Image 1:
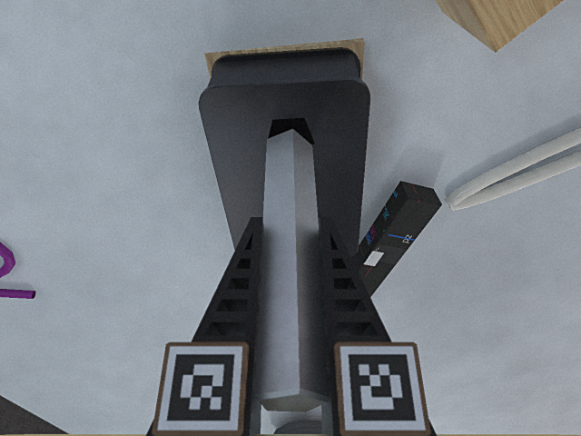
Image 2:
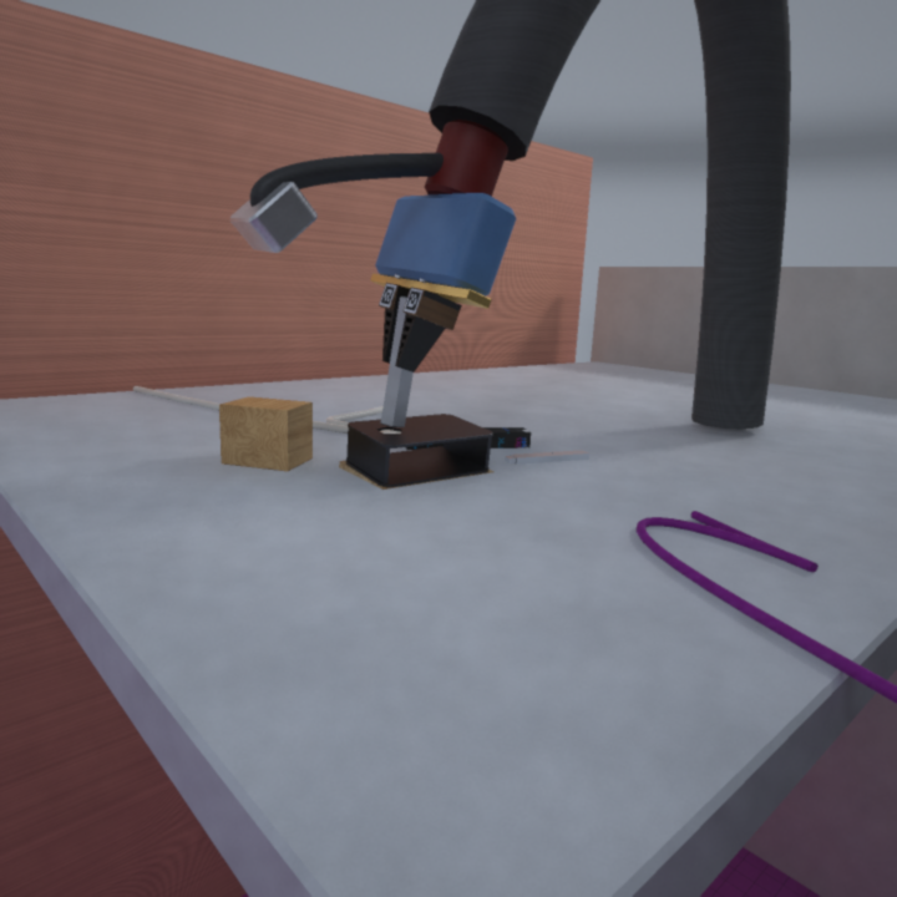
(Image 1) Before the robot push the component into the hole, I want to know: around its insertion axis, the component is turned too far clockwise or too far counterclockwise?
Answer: Too far counterclockwise

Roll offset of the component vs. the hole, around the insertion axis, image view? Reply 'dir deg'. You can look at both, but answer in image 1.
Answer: ccw 22

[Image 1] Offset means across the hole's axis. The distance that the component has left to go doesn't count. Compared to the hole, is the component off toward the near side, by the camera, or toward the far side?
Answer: Toward the far side, 1 mm.

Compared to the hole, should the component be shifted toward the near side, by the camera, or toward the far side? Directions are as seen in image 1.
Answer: Toward the near side, 1 mm.

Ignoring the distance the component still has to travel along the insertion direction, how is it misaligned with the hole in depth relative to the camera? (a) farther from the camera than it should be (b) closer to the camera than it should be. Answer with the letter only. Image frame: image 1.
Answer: a

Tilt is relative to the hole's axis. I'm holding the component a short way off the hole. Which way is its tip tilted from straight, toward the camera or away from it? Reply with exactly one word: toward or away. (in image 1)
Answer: toward

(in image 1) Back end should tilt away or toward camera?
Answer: toward

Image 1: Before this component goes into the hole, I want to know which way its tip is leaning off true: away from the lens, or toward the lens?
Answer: Toward the lens
